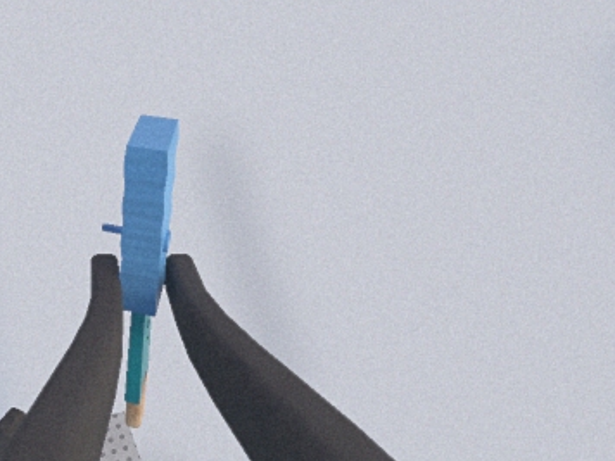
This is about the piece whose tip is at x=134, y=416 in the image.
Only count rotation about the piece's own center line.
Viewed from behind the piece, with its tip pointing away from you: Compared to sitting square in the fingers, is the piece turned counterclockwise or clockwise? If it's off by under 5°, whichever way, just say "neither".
Clockwise

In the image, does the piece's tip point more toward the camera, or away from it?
Away

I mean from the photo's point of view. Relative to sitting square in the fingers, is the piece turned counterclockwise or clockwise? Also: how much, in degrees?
16° clockwise

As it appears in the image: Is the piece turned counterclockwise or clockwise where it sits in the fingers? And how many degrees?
16° clockwise
